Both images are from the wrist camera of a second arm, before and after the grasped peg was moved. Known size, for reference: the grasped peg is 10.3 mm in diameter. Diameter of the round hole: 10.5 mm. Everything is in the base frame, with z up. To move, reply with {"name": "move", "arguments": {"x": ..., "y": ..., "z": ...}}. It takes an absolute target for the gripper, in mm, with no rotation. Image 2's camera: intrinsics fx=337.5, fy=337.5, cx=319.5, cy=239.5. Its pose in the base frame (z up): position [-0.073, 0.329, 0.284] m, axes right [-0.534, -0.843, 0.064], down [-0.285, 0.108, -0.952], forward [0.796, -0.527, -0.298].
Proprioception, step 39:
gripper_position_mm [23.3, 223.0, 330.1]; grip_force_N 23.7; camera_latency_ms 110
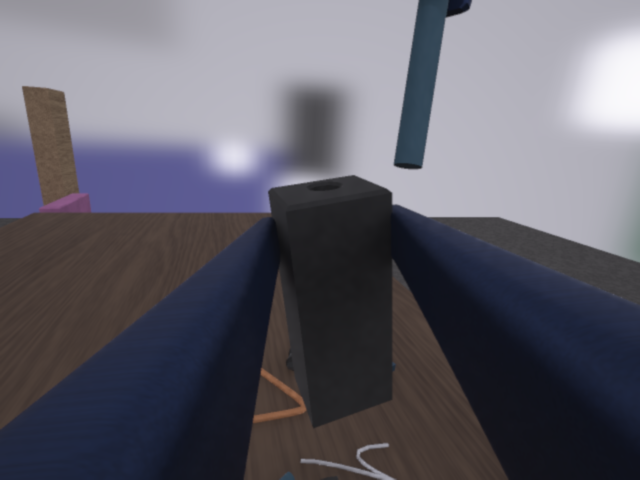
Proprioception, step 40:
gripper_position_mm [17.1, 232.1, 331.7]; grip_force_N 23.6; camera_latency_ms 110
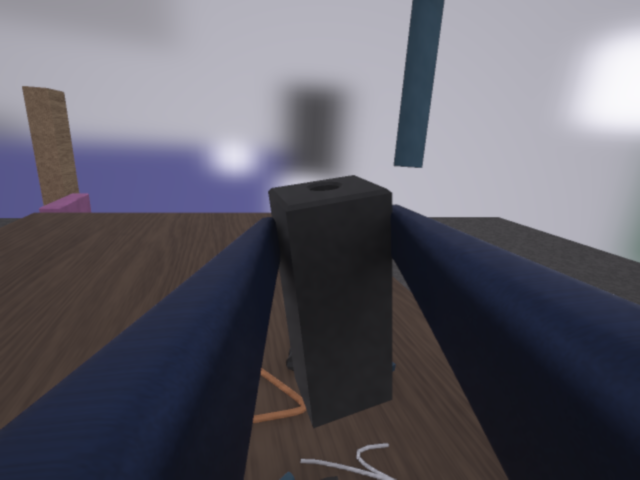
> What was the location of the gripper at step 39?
[23.3, 223.0, 330.1]
